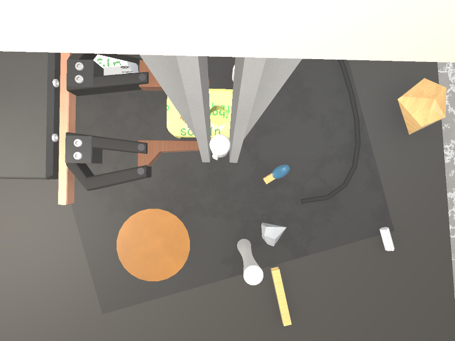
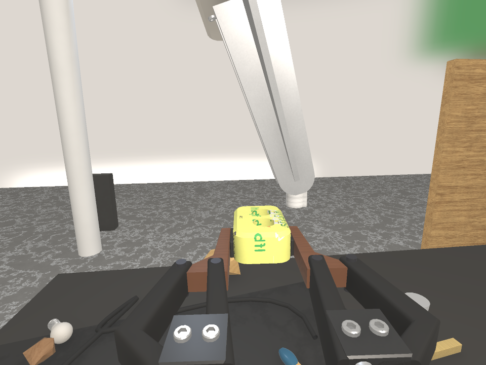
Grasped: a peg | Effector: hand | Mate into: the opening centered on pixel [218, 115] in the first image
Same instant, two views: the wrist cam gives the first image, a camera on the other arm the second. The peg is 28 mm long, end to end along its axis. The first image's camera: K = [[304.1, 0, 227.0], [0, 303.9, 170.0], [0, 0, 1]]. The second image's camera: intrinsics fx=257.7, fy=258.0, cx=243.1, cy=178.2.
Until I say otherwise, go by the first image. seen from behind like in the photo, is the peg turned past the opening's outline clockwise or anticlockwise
clockwise
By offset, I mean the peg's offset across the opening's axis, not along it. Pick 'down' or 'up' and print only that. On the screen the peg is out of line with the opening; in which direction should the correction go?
up
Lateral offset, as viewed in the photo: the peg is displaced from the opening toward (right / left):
Right
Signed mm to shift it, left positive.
1.0 mm
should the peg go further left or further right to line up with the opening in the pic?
further left
